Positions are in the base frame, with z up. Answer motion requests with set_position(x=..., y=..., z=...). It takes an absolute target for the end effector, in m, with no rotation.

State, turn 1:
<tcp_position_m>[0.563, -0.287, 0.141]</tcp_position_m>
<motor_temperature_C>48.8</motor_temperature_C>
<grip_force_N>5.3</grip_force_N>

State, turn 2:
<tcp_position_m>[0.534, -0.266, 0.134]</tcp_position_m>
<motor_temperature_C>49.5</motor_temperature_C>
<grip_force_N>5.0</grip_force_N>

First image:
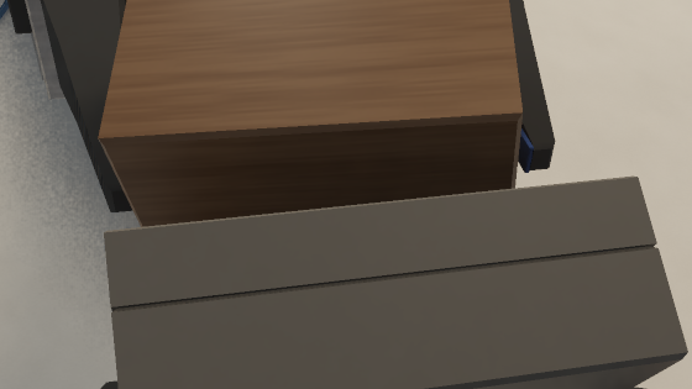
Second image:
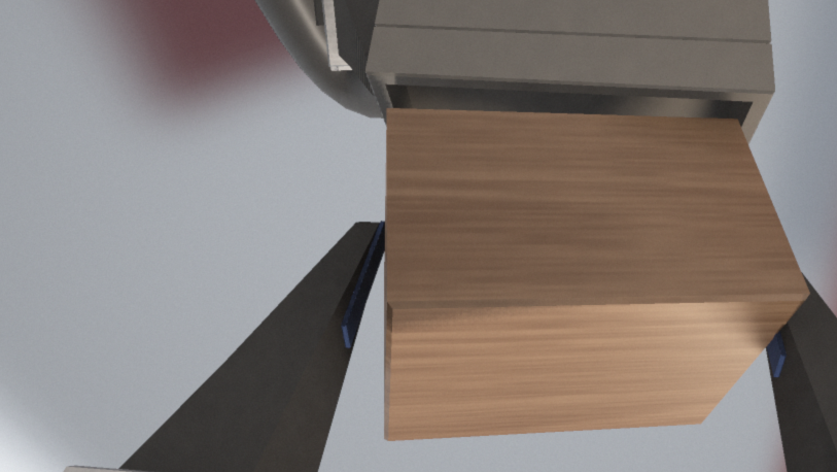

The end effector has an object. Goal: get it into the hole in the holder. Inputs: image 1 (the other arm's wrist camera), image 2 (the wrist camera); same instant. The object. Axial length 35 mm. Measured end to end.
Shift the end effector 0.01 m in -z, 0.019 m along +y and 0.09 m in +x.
set_position(x=0.624, y=-0.247, z=0.124)
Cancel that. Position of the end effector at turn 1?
[0.563, -0.287, 0.141]
